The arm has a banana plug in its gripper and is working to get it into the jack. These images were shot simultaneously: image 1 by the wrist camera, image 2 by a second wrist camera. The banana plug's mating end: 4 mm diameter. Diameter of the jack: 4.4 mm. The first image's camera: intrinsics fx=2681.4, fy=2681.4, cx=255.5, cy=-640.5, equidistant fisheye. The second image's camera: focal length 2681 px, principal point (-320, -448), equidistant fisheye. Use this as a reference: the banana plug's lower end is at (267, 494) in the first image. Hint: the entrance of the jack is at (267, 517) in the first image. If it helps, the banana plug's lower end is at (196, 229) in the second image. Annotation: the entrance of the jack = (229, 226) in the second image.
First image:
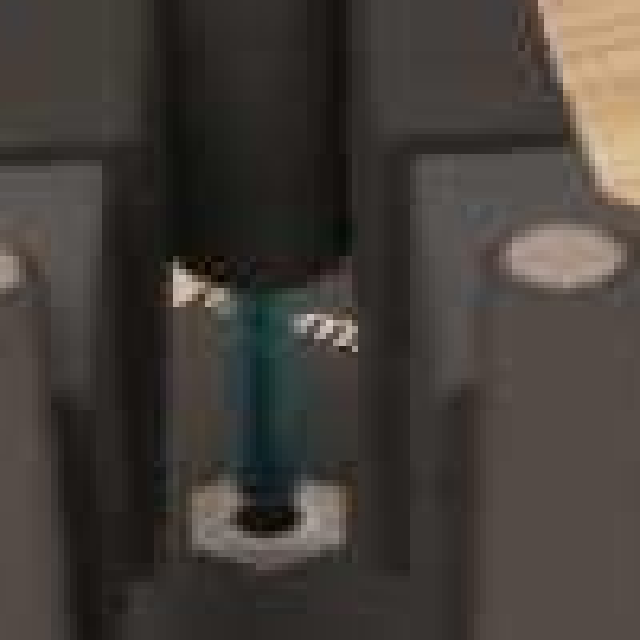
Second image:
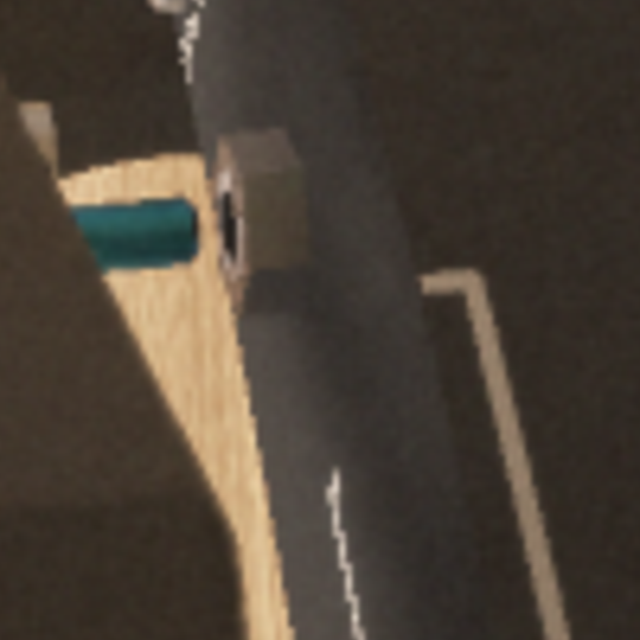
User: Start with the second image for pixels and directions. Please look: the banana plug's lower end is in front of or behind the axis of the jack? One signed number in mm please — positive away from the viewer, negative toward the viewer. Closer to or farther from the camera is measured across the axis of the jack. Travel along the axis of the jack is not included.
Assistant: -0.1
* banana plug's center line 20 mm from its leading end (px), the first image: (260, 217)
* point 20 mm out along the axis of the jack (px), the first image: (260, 244)
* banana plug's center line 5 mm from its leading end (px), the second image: (109, 238)
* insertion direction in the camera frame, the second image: [1.00, -0.07, 0.00]
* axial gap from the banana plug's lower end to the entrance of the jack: 1.9 mm
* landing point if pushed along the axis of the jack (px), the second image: (229, 226)
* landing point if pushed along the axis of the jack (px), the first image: (268, 518)
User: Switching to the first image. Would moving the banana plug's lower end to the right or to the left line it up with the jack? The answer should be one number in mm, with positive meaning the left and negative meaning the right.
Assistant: 0.1
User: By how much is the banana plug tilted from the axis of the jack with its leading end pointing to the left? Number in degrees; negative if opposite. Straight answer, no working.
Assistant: 0.0
